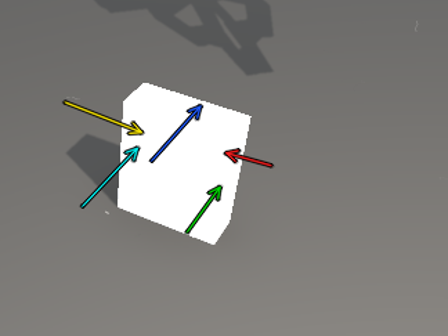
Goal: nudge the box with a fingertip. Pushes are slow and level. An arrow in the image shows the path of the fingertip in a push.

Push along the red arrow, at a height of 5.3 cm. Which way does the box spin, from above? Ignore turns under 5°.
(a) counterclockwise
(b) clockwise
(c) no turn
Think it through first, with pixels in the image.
The push goes from (271, 165) to (226, 153).
In the image, it goes mostly left.
The center of mass is at (179, 164). Projected to the push's height, it's at (182, 140).
The push's line passes through the center of mass.
Pushing left, through the center of mass, slides it with almost no turn.
Answer: c
